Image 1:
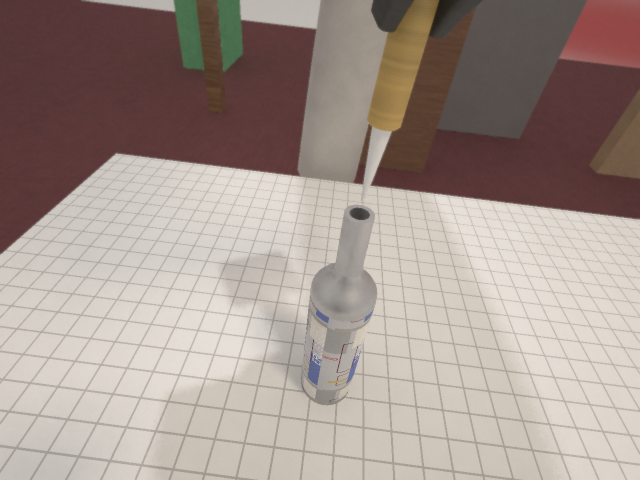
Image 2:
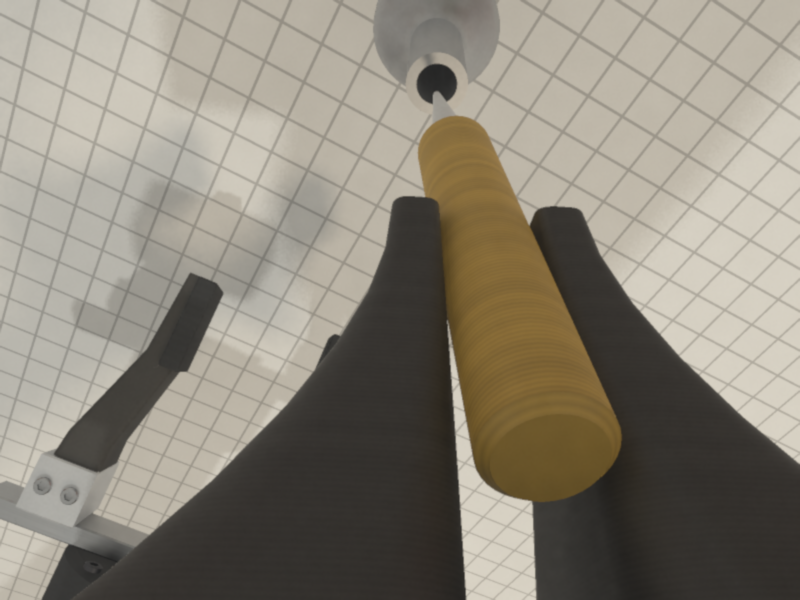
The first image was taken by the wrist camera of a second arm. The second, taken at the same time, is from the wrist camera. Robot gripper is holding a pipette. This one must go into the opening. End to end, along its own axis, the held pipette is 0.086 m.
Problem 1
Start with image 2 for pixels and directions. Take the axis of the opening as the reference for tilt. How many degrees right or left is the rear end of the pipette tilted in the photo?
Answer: 5° right.
